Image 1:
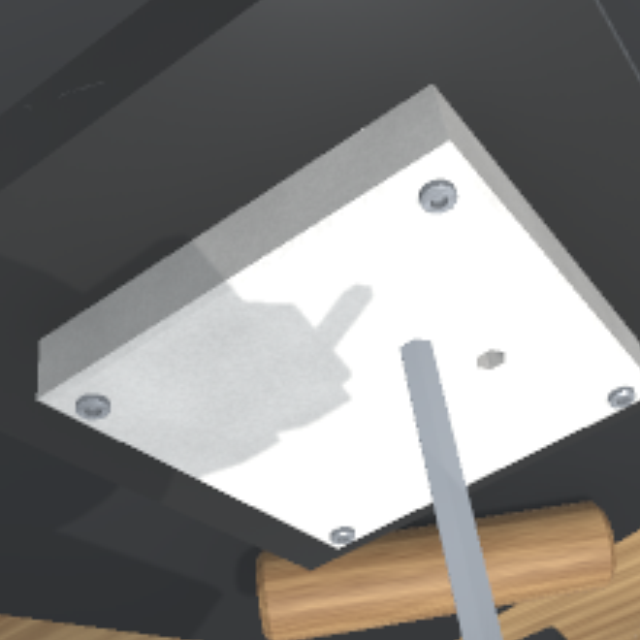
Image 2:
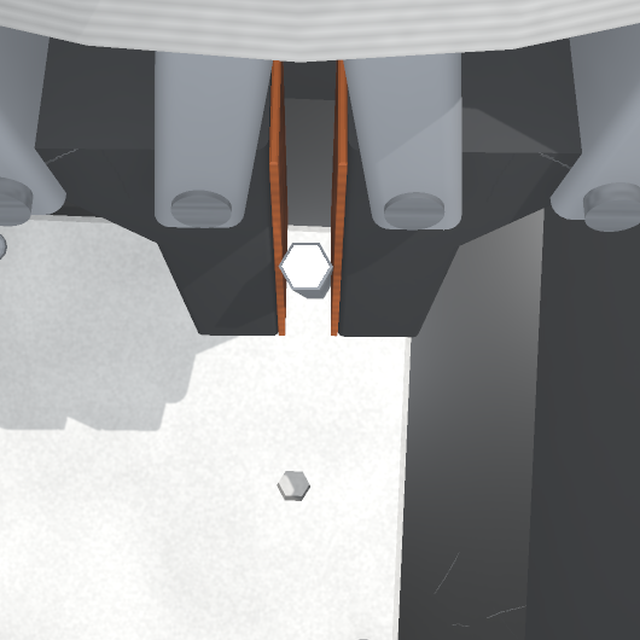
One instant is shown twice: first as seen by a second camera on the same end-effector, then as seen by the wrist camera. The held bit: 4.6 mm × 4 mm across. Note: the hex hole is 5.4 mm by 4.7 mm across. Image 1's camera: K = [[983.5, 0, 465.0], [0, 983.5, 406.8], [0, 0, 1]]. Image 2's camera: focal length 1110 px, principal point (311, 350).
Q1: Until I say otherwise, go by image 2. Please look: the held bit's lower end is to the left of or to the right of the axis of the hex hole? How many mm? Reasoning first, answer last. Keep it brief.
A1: Tip at (315, 284), hex hole at (293, 485)
Gap along the axis ≈ 17.2 mm
Pushed straight in, it lands at (315, 290)
Its miss has a component of 21.6 px right
Scale that way ≈ 6.29 px/mm
Offset = 21.6 / 6.29 = 3.4 mm
Answer: 3.4 mm right
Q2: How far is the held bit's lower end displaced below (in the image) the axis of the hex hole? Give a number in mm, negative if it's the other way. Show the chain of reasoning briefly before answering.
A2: Tip at (315, 284), hex hole at (293, 485)
Gap along the axis ≈ 17.2 mm
Pushed straight in, it lands at (315, 290)
Its miss has a component of 195.9 px toward the top of the picture
Scale that way ≈ 6.28 px/mm
Offset = 195.9 / 6.28 = 31.2 mm
Answer: -31.2
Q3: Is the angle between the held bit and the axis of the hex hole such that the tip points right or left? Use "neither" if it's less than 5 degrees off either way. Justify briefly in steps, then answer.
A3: Tip at (315, 284)
50 mm back along its center line: (309, 272)
If it were straight, that would be at (316, 260)
The difference has a component of 7.8 px left
At about 10.16 px/mm, that's 7.8 / 10.16 = 0.8 mm
Its tail end leans asin(0.8 / 50) = 1° that way, so its tip points right
Answer: neither
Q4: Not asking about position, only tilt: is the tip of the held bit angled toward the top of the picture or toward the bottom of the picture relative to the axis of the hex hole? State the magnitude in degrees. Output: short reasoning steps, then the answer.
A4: Tip at (315, 284)
50 mm back along its center line: (309, 272)
If it were straight, that would be at (316, 260)
The difference has a component of 12.3 px toward the bottom of the picture
At about 10.17 px/mm, that's 12.3 / 10.17 = 1.2 mm
Its tail end leans asin(1.2 / 50) = 1° that way, so its tip points toward the top of the picture
Answer: 1 degree up
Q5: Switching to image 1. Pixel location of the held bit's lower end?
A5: (415, 347)
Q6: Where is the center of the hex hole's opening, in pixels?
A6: (491, 359)
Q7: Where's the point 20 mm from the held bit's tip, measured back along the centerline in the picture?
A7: (446, 483)
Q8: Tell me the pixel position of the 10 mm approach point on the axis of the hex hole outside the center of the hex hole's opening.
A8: (505, 409)
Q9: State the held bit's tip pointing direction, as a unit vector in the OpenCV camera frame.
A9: [-0.21, -0.82, 0.54]
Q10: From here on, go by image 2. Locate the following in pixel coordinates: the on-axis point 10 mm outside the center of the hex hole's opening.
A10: (292, 494)
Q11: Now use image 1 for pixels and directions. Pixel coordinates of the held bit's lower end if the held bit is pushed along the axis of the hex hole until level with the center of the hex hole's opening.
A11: (393, 251)
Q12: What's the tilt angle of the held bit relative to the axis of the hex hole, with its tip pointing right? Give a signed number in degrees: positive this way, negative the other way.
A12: 0
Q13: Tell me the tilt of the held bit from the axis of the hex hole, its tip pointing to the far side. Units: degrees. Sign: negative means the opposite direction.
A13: -2
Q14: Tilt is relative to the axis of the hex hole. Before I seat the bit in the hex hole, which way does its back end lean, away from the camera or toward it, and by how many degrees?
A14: Away from the camera, by 2 degrees.
